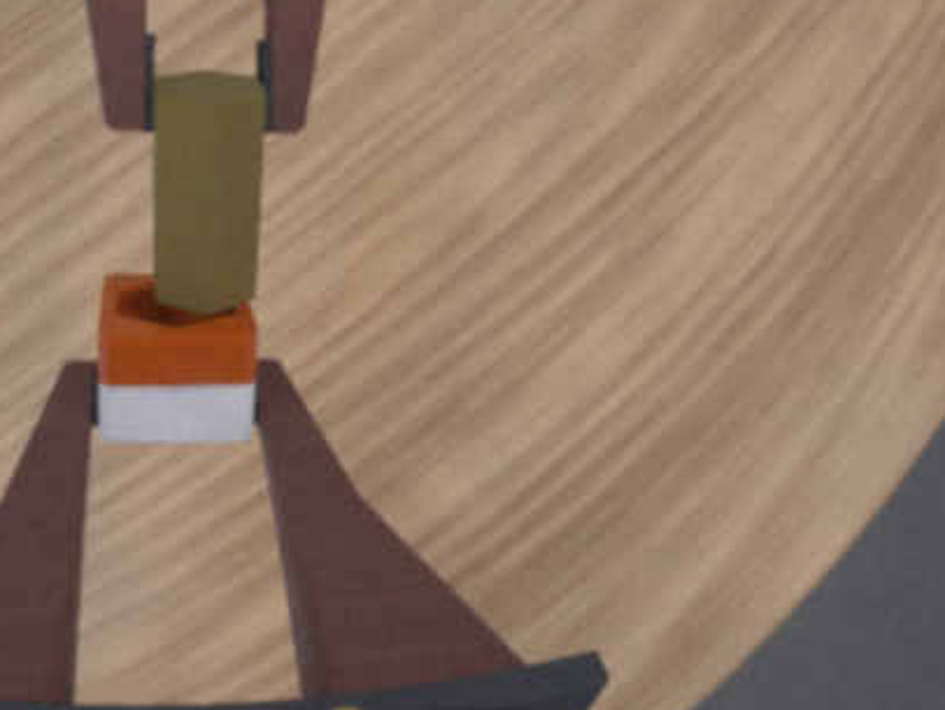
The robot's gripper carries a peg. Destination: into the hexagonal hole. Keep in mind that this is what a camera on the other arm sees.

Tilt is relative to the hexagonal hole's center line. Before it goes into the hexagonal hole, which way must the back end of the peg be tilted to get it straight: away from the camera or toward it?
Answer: The back end must be tilted 10° away from the camera.
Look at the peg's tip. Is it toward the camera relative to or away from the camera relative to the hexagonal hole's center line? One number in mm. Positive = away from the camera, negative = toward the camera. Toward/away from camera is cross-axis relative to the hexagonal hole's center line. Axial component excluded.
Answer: 2.3
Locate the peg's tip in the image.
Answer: (203, 285)
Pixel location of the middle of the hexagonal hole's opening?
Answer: (175, 300)
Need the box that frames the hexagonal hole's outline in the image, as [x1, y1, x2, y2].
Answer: [117, 280, 234, 324]
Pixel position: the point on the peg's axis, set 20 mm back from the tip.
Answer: (205, 195)
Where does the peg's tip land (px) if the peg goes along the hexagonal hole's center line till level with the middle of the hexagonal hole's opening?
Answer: (202, 297)
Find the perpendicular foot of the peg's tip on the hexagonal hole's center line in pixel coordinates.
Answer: (175, 289)
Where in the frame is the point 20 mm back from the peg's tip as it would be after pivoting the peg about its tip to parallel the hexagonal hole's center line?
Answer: (205, 189)
